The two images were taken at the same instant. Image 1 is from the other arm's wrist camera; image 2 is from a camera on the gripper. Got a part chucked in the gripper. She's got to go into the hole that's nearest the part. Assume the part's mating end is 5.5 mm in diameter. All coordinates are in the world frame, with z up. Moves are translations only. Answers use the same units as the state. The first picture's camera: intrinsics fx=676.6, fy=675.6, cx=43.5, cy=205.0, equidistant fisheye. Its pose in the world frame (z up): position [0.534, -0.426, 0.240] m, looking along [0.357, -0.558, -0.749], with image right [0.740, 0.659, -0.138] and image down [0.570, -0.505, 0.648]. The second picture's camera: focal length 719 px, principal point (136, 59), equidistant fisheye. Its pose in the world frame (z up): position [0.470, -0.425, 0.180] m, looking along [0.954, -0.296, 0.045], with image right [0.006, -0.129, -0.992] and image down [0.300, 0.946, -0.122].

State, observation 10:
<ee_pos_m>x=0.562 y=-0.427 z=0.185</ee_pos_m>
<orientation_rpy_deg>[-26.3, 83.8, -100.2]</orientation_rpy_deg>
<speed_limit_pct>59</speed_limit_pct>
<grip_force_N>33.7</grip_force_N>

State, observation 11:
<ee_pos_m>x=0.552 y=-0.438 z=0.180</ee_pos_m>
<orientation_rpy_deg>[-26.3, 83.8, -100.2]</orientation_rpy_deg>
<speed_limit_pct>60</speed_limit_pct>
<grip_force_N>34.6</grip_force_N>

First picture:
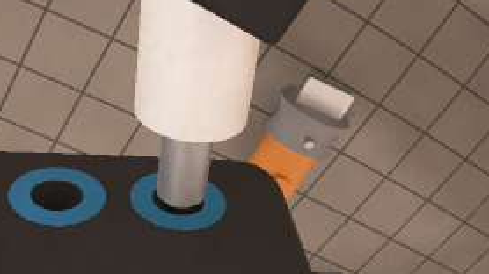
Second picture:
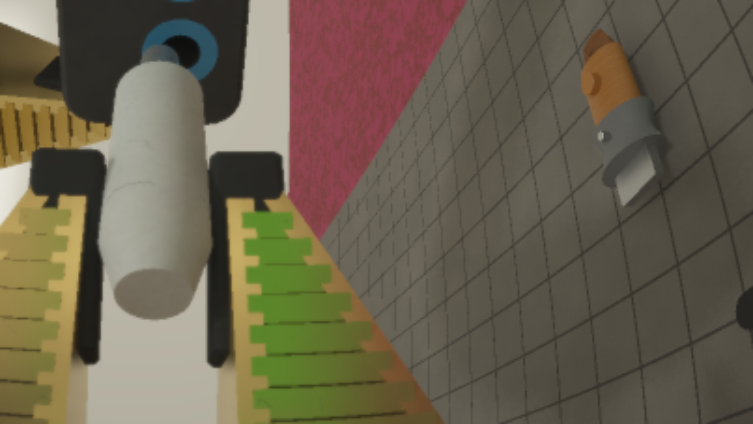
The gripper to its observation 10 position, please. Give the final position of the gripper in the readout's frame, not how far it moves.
x=0.562 y=-0.427 z=0.185
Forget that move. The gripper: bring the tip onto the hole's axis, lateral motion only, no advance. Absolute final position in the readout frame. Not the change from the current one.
x=0.552 y=-0.438 z=0.177
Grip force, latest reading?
34.6 N
